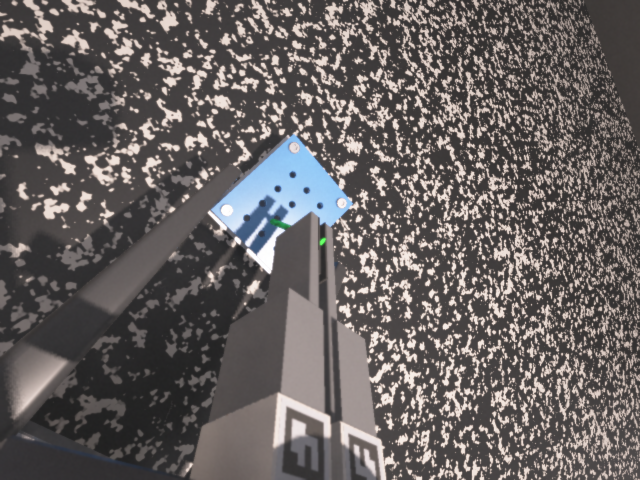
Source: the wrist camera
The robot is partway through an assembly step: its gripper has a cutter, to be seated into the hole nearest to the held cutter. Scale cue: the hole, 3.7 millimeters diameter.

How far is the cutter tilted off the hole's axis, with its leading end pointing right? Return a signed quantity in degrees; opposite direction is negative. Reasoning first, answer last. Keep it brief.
Leading end at [272, 221]
50 mm back along its center line: [316, 239]
If it were straight, that would be at [298, 223]
The difference has a component of 18.8 px right
At about 2.39 px/mm, that's 18.8 / 2.39 = 7.9 mm
Its back end leans asin(7.9 / 50) = 9° that way, so its leading end points left
Final answer: -9

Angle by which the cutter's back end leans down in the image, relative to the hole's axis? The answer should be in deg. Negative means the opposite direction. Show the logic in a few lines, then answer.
Leading end at [272, 221]
50 mm back along its center line: [316, 239]
If it were straight, that would be at [298, 223]
The difference has a component of 16.7 px down in the image
At about 2.51 px/mm, that's 16.7 / 2.51 = 6.7 mm
Its back end leans asin(6.7 / 50) = 8° that way, so its leading end points up in the image
Final answer: +8
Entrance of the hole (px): [277, 218]
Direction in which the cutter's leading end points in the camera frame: [-0.47, -0.19, 0.86]
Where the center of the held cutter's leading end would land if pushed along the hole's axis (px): [271, 221]
